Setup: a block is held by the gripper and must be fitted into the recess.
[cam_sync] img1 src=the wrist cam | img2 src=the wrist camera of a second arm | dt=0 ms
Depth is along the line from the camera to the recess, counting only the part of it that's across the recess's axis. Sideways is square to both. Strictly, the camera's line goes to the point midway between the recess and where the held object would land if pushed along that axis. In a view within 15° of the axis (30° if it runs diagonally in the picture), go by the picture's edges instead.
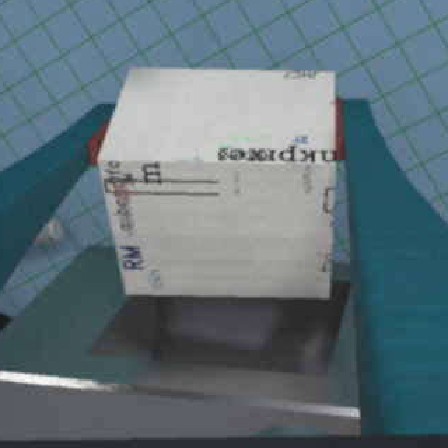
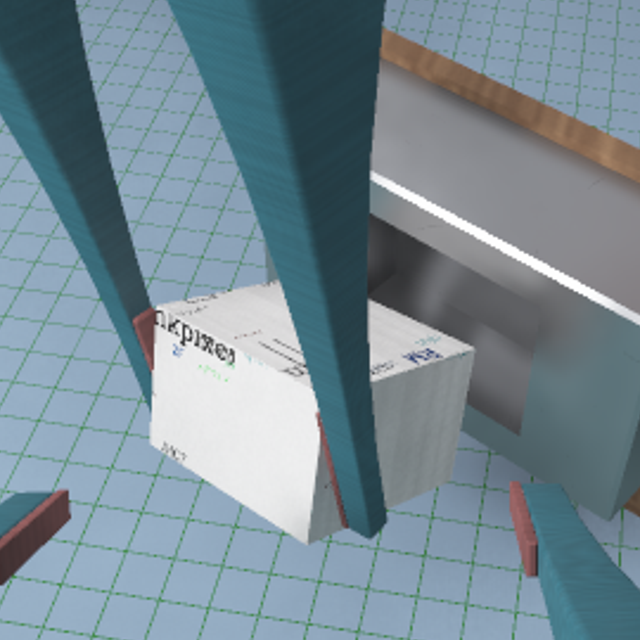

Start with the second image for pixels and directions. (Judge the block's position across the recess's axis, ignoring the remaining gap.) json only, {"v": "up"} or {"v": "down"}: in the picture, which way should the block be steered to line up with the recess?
{"v": "up"}
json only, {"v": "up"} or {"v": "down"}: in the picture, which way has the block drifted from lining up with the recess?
{"v": "down"}
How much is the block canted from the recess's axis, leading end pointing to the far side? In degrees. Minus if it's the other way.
+15
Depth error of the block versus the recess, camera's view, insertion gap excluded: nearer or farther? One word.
farther
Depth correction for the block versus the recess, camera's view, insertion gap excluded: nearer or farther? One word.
nearer
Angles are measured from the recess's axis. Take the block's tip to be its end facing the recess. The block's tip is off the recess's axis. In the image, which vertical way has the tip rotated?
Down
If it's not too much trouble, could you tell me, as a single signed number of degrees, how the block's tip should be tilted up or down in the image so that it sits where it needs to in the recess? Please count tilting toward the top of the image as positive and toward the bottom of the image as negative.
+16°
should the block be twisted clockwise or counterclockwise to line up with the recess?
clockwise
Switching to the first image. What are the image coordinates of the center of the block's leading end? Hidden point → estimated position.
(234, 244)
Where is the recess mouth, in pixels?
(228, 315)
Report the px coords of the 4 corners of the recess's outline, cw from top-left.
(152, 267), (352, 281), (326, 377), (84, 353)
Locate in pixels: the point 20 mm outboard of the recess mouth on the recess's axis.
(223, 224)
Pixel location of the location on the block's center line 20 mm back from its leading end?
(229, 174)
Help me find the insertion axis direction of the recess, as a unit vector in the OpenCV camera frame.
[0.02, 0.97, 0.25]
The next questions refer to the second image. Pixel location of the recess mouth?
(426, 316)
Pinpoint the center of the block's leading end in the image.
(380, 374)
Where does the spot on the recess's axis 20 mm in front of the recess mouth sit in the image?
(355, 376)
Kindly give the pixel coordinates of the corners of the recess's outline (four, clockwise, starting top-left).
(330, 190), (541, 308), (519, 436), (333, 322)
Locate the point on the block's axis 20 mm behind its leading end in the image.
(299, 400)
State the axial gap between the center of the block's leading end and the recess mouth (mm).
13
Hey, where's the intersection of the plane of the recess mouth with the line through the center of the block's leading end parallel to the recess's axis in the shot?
(424, 336)
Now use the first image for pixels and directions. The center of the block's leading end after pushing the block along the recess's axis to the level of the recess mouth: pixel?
(237, 300)
